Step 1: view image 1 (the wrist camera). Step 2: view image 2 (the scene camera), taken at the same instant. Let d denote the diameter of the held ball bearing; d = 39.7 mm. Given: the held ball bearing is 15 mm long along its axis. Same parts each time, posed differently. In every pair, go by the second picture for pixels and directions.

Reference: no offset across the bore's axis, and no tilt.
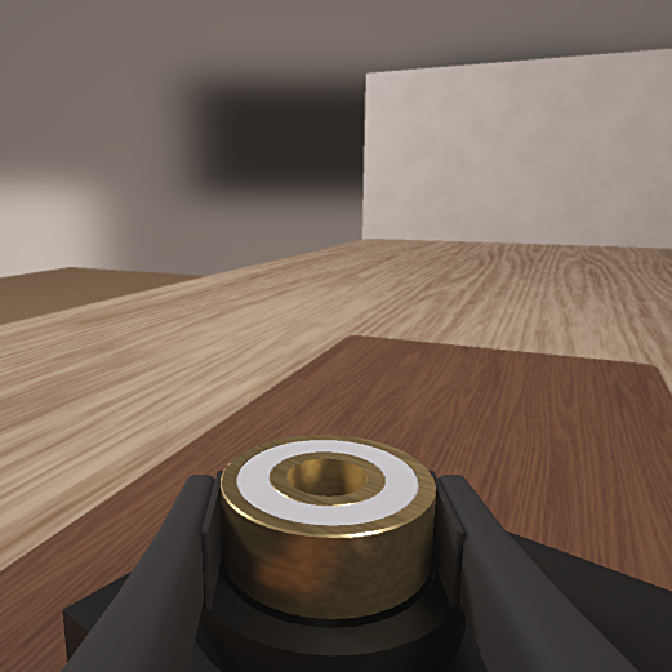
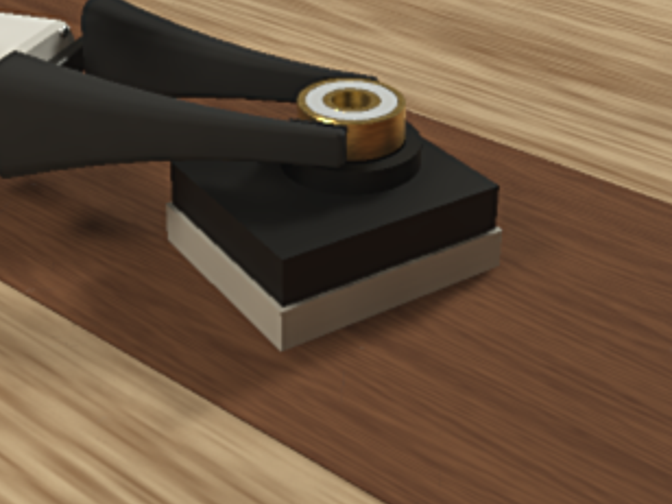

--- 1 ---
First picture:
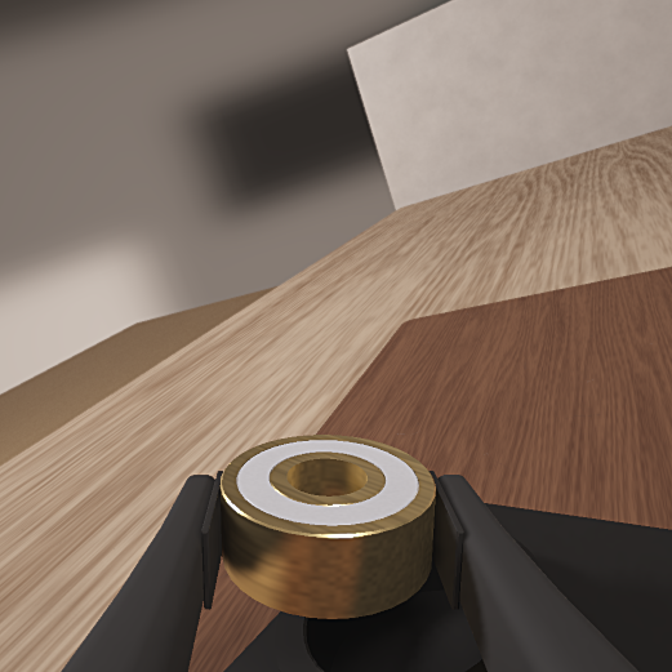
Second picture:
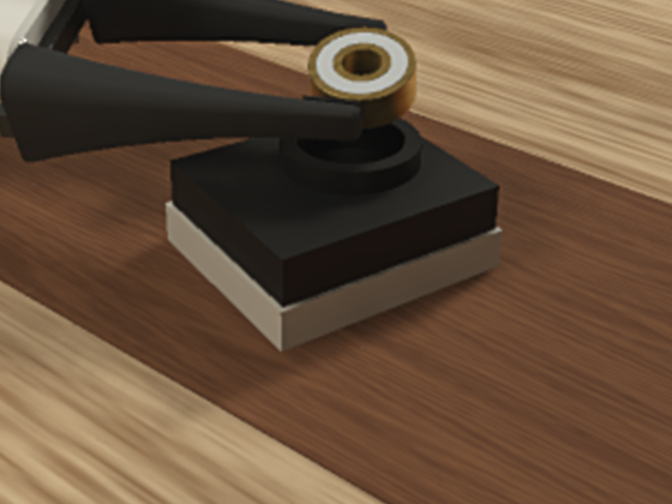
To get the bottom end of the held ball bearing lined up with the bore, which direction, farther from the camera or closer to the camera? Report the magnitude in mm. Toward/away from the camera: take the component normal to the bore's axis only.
Closer, 10.1 mm
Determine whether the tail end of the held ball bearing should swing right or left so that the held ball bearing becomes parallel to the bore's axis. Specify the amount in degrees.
Right, 4 degrees
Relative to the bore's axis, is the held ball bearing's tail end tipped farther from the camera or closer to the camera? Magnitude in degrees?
Closer, 19 degrees
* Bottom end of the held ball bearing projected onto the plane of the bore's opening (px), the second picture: x=363, y=126

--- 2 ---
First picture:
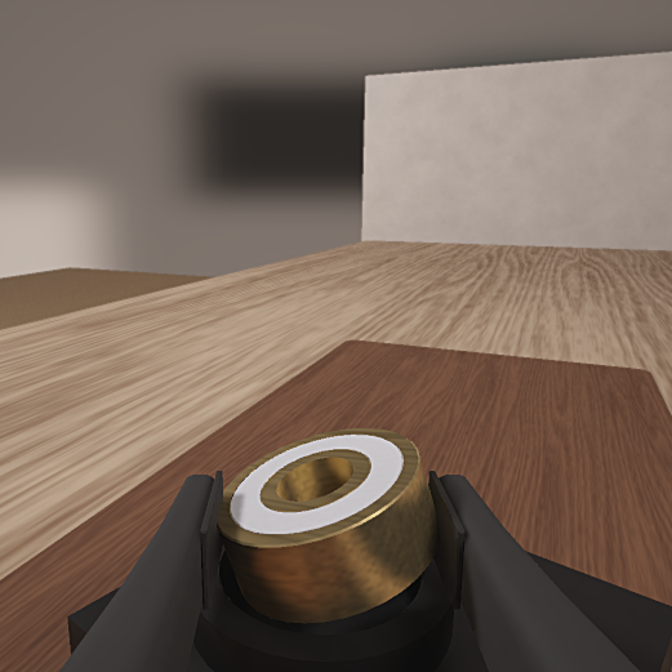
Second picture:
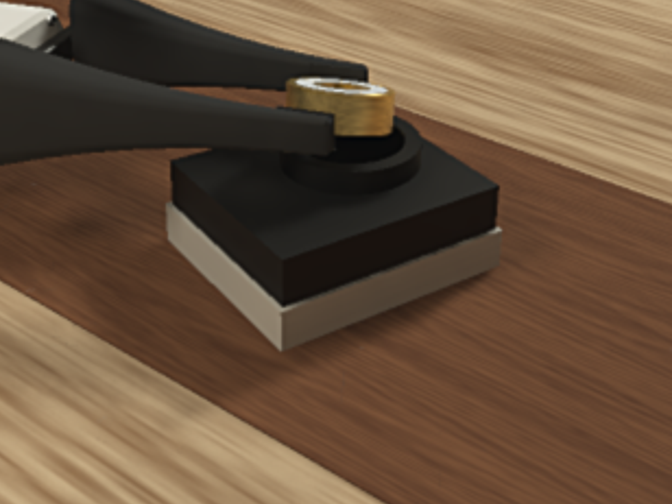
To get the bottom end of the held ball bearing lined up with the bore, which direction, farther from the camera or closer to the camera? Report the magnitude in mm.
Farther, 1.9 mm
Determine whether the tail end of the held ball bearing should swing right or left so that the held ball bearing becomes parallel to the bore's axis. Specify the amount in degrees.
Left, 4 degrees
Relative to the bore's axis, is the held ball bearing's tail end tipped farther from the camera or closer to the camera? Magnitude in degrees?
Farther, 17 degrees
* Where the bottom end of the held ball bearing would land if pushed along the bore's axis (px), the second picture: x=337, y=140

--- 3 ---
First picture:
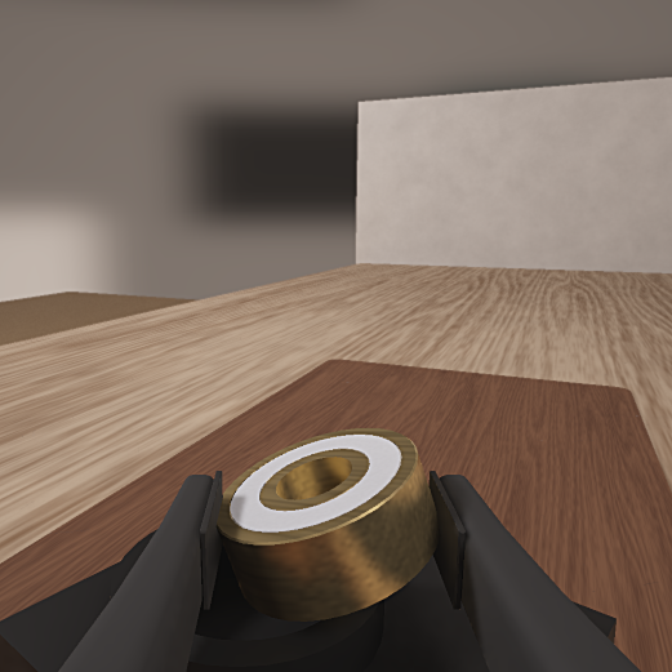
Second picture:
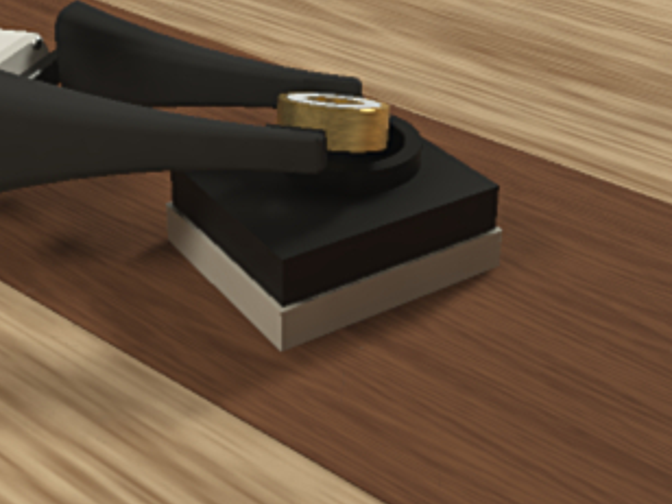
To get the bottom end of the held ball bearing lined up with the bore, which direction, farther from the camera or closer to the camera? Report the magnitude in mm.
Farther, 15.8 mm
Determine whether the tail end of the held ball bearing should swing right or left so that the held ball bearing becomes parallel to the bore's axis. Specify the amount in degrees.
Left, 4 degrees
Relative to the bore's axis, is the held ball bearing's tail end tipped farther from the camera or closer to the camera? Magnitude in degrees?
Farther, 18 degrees
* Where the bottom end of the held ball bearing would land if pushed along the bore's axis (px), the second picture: x=330, y=157
